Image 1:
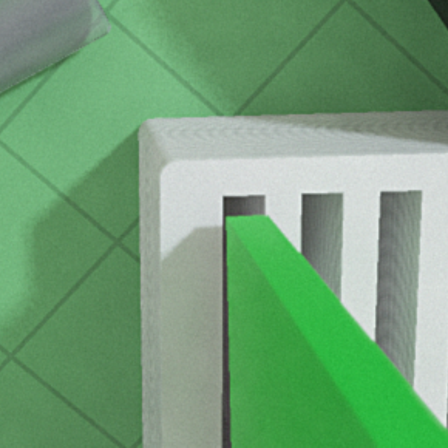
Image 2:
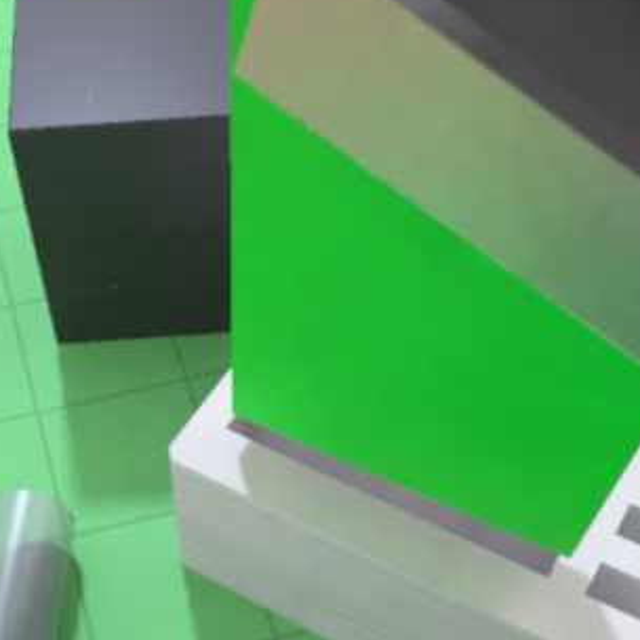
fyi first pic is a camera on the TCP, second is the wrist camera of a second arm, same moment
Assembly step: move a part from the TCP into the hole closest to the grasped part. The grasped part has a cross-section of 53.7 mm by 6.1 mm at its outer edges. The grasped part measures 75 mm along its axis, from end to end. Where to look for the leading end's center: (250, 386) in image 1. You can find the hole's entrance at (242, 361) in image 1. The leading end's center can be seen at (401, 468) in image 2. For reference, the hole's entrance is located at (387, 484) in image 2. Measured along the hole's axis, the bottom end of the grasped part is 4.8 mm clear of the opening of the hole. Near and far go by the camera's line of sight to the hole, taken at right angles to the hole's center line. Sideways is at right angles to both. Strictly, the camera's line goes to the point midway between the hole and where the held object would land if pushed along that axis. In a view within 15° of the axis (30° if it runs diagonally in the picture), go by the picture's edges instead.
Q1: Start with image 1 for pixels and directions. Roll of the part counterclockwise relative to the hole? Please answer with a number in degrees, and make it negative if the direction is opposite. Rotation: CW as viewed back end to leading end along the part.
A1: 1

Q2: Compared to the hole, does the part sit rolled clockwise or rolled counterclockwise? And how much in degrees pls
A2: Counterclockwise, 1 degree

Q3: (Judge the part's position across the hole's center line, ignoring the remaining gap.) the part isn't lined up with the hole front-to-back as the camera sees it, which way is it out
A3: back, away from the camera

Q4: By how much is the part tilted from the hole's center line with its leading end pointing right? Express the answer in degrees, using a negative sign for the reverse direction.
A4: 0

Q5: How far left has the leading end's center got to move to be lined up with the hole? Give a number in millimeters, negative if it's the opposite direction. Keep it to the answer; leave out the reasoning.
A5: -0.6

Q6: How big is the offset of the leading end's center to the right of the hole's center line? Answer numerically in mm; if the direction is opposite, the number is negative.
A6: -0.6
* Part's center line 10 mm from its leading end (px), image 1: (268, 427)
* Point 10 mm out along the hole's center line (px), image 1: (259, 397)
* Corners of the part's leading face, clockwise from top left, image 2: (251, 387), (585, 527), (569, 560), (231, 414)
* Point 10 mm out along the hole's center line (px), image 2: (398, 441)
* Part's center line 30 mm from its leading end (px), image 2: (443, 309)
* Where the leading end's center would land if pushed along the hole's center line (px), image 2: (395, 488)
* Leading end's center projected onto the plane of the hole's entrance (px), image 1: (242, 369)

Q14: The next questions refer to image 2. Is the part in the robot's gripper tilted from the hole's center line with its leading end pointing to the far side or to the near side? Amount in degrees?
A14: 0 degrees

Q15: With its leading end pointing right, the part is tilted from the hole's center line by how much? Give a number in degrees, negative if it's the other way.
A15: 0
